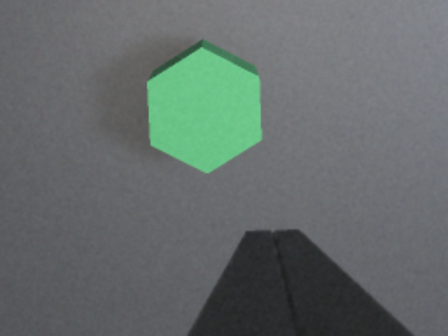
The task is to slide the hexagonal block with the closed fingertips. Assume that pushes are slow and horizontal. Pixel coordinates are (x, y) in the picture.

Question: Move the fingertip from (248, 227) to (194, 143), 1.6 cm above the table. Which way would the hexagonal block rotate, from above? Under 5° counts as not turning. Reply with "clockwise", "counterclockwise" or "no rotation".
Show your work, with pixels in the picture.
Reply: In the picture, it goes mostly up.
The center of mass is at (205, 104).
The push's line passes left of the center of mass.
Pushing up, left of the center of mass, turns it clockwise.
Answer: clockwise
